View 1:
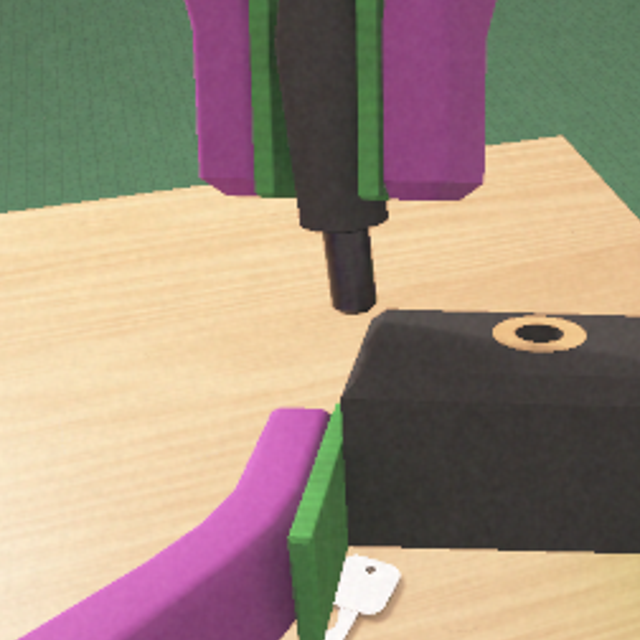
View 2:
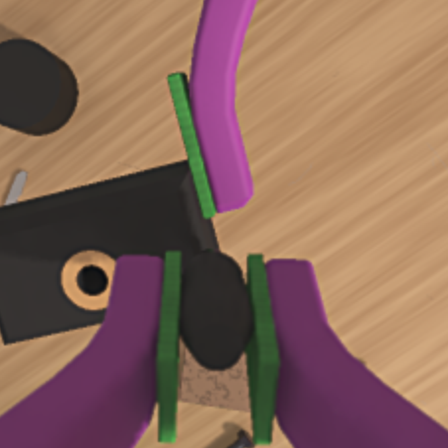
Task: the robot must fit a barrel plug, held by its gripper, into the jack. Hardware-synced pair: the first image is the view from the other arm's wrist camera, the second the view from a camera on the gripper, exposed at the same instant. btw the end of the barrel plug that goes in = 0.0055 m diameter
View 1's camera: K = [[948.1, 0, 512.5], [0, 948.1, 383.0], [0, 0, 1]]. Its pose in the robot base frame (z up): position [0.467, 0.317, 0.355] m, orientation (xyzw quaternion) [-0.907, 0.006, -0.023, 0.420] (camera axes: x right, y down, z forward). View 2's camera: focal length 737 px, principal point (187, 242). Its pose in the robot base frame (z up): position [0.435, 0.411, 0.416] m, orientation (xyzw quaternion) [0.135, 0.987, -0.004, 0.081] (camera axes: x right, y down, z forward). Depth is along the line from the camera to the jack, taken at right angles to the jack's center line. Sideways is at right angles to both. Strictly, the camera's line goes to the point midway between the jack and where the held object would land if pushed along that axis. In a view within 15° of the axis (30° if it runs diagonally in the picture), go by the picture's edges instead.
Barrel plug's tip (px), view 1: (355, 309)
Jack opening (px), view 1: (539, 333)
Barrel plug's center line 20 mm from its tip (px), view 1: (335, 142)
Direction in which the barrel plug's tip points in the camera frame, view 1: [0.05, 0.91, 0.41]
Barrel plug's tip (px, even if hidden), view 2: (211, 261)
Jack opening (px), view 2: (92, 280)
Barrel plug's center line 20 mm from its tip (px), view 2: (214, 300)
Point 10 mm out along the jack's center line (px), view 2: (80, 299)
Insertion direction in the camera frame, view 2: [0.08, -0.27, 0.96]
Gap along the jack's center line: 2 mm
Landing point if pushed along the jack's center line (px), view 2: (211, 258)
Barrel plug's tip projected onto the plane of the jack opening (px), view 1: (356, 325)
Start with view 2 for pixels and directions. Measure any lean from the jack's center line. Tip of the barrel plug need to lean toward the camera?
Yes
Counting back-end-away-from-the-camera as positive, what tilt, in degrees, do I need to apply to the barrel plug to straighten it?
2 degrees
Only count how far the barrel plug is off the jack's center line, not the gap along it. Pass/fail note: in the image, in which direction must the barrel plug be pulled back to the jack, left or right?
Left
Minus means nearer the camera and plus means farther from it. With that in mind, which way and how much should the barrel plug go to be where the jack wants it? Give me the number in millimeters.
+13 mm
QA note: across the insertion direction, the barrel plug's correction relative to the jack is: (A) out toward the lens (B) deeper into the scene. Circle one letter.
B
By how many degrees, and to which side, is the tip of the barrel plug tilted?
4° to the left
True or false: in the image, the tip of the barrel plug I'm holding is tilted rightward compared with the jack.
False
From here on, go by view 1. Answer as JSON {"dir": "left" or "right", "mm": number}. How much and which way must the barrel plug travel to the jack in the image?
{"dir": "right", "mm": 22}
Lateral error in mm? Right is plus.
-22 mm
